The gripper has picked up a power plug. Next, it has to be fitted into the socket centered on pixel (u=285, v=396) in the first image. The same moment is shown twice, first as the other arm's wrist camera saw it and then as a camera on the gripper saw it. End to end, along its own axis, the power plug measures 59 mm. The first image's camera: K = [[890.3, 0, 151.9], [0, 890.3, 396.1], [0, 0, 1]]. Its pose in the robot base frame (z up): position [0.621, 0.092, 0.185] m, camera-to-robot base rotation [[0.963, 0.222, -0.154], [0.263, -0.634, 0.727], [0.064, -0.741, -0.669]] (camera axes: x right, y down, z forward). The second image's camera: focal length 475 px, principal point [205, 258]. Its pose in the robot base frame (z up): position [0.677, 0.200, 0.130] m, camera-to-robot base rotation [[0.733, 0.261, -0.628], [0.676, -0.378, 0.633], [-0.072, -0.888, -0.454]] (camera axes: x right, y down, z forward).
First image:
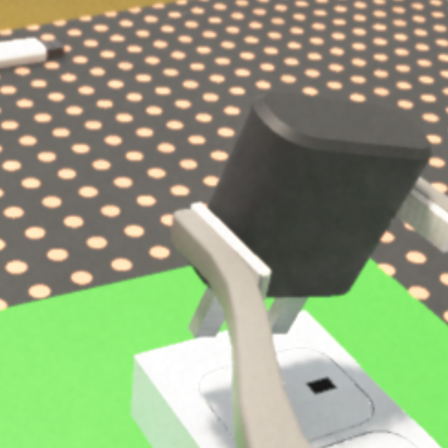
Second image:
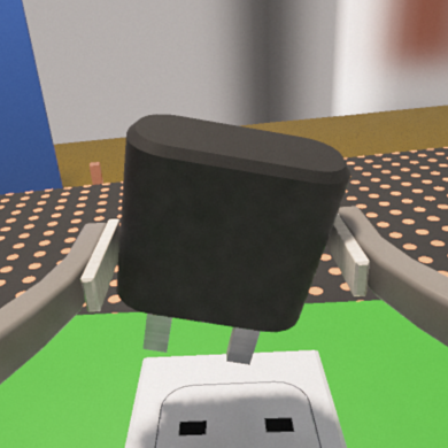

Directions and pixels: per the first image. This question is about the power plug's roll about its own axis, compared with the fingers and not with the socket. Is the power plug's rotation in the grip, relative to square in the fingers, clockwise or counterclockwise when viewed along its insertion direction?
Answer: Clockwise
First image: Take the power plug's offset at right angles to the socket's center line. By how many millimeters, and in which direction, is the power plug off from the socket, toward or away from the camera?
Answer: 3.7 mm away from the camera
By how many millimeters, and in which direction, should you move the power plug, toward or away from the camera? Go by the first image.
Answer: 3.7 mm toward the camera
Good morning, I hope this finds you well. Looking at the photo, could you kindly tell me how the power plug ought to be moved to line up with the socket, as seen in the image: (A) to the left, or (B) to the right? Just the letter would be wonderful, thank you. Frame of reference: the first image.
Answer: B
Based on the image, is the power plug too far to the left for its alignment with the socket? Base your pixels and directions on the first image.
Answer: Yes
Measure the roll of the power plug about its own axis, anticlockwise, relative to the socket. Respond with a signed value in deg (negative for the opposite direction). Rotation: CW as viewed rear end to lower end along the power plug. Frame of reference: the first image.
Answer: -2
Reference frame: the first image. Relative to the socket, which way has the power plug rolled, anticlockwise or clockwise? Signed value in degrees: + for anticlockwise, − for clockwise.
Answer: -2
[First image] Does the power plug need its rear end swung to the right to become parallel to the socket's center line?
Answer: No
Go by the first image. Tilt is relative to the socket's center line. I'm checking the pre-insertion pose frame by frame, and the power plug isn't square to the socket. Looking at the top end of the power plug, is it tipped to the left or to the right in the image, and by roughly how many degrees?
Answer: To the right, about 15°
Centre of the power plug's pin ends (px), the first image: [238, 332]
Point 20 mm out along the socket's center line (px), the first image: [299, 334]
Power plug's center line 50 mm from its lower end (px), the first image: [329, 158]
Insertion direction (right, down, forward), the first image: [-0.06, 0.74, 0.67]
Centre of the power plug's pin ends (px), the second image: [196, 352]
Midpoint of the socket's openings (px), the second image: [235, 426]
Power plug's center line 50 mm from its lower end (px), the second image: [232, 183]
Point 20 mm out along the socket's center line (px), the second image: [232, 364]
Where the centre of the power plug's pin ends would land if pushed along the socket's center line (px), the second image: [201, 394]
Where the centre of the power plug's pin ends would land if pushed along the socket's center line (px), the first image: [230, 376]
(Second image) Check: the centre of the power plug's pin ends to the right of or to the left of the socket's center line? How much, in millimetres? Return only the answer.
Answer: Left, 8.5 mm
